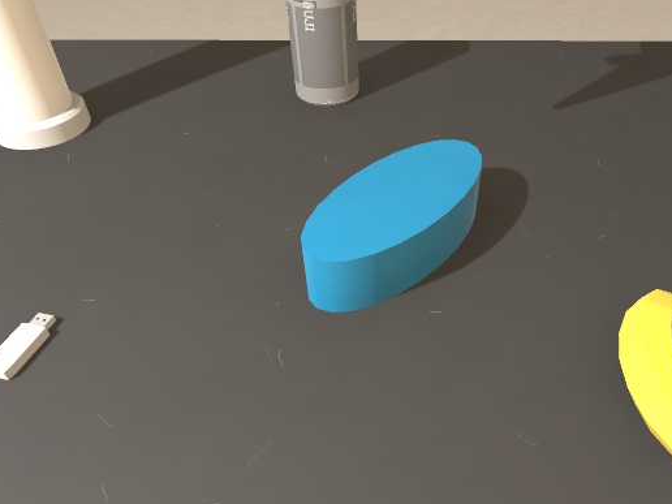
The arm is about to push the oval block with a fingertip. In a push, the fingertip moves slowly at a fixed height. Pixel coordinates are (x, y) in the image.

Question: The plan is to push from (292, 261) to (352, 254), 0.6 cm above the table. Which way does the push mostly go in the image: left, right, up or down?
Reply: right

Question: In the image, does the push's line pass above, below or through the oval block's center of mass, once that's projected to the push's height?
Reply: Below it

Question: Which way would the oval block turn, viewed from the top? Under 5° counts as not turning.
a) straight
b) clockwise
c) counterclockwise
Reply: c
